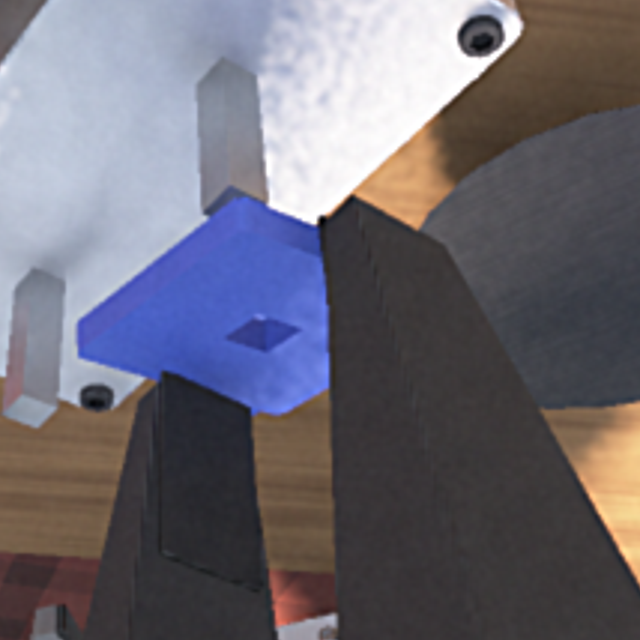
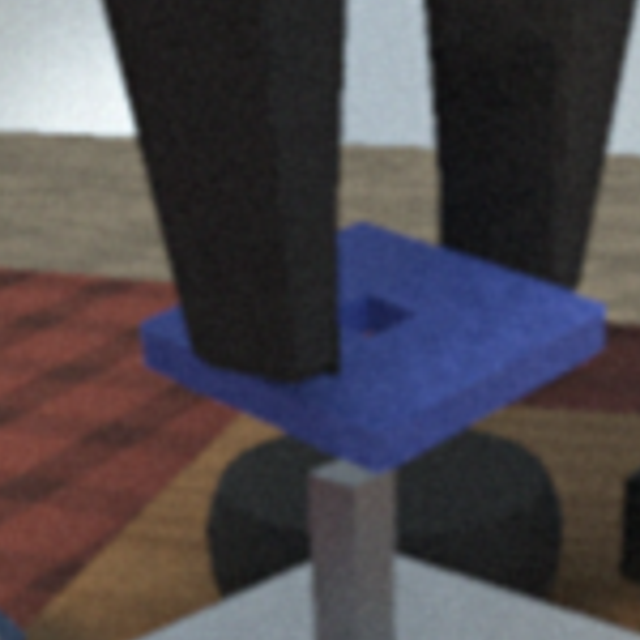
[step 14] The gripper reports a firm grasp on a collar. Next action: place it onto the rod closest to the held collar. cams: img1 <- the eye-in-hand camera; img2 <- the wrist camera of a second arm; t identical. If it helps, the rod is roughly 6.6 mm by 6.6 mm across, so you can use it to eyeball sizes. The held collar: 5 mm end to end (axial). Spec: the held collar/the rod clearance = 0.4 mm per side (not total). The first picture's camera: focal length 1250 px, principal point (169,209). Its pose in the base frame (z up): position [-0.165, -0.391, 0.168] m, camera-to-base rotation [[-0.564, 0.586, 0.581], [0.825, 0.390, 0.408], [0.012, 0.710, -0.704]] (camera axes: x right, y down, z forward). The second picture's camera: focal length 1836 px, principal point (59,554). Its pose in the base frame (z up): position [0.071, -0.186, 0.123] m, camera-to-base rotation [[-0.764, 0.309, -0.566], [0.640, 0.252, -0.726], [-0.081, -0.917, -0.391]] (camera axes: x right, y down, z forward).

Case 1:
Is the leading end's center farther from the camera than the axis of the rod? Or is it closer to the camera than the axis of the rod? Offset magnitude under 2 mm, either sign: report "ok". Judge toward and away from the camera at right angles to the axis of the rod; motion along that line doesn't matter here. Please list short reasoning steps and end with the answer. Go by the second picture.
The second picture: leading end at (369,356), rod at (351,471)
The first picture: leading end at (259,301), rod at (235,209)
Let g be the gap along the axis, d the offset away from the second picture's camera, and s the offset to the right in the second picture
s ≈ 2.2 mm
In the second picture it looks 12.1 mm out along the axis: 0.93 g + 0.36 d = 12.1
In the first picture it looks 12.0 mm out along the axis: 0.71 g - 0.7 d - 0.03 s = 12.0
Solving: g = 14.1 mm, d = -2.9 mm
=> Closer
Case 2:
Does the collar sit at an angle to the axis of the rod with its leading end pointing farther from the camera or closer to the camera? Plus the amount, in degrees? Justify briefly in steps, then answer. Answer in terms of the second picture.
If it were straight, the collar would be seen about 73° from end-on
It's seen about 62° from end-on
Its back end leans 73 - 62 = 11° closer to the camera, so its leading end points farther from the camera
=> 11 deg farther
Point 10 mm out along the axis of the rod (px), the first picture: (239,263)
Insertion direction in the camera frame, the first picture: [-0.01, -0.71, 0.70]
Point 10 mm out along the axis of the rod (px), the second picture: (349,385)
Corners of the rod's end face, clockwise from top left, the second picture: (308,473), (348,456), (393,469), (353,486)
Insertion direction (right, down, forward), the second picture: [0.08, 0.92, 0.39]
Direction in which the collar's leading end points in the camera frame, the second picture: [0.09, 0.83, 0.55]
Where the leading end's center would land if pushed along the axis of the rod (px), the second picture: (371,480)
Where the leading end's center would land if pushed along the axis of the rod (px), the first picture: (253,222)
